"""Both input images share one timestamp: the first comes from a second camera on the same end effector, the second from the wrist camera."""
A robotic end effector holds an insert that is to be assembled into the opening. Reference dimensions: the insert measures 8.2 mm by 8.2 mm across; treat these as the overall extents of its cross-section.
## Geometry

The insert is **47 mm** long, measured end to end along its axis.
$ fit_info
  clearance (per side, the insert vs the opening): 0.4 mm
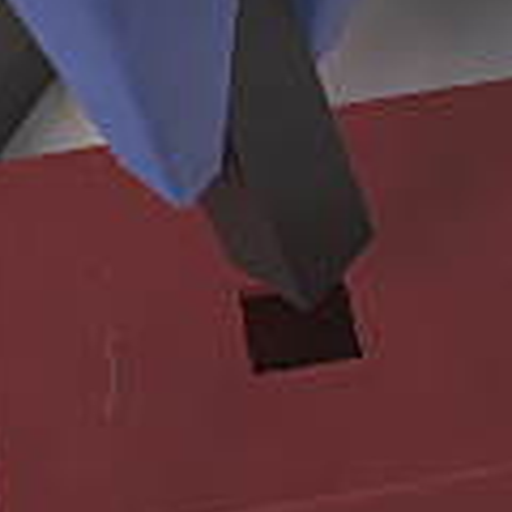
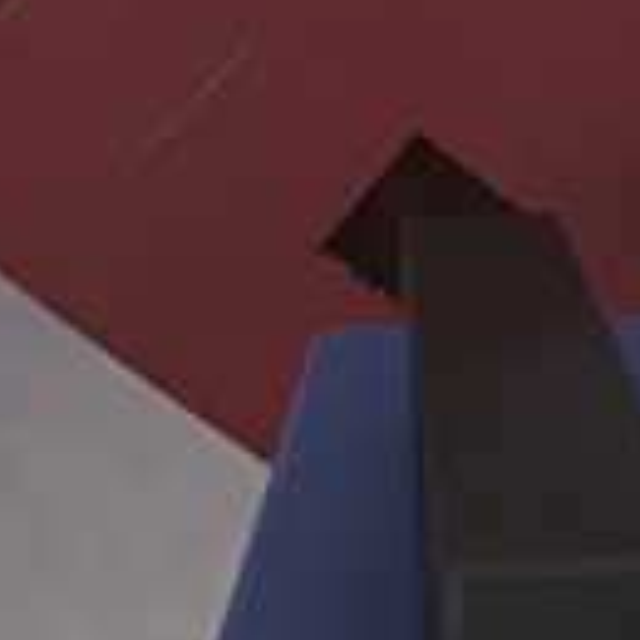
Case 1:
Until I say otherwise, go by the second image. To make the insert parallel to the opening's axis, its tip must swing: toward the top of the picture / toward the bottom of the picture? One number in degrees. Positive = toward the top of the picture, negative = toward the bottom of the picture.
+2.0
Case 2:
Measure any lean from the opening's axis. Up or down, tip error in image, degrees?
Down 2.0°
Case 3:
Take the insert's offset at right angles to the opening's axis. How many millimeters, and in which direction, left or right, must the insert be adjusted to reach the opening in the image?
0.9 mm, left
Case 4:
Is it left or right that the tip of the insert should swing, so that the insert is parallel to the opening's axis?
Left
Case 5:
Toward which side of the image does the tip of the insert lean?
Right
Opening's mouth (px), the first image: (300, 321)
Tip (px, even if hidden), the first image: (303, 252)
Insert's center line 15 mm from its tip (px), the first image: (256, 142)
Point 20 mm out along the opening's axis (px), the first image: (280, 156)
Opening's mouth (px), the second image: (426, 234)
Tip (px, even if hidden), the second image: (477, 282)
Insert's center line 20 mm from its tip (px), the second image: (507, 402)
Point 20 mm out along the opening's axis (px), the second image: (521, 343)
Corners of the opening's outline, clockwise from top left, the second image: (417, 131), (530, 217), (434, 333), (318, 249)
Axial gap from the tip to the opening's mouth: 8.5 mm
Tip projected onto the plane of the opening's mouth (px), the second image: (440, 239)
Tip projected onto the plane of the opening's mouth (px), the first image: (310, 317)
